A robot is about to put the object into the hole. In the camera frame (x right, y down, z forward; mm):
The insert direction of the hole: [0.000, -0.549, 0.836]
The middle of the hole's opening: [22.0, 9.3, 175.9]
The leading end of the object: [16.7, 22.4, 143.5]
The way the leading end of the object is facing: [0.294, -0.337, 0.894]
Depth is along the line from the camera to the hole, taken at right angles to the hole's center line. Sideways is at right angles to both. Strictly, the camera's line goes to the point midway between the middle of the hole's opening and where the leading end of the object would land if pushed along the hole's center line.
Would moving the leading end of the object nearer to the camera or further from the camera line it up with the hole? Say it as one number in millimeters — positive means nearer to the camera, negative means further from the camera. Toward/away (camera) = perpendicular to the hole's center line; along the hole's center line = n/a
-7.7
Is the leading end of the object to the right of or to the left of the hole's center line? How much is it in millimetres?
3.9 mm left
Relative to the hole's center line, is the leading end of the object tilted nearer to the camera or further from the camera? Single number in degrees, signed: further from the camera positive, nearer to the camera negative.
16
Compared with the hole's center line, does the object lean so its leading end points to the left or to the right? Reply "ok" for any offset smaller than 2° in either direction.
right
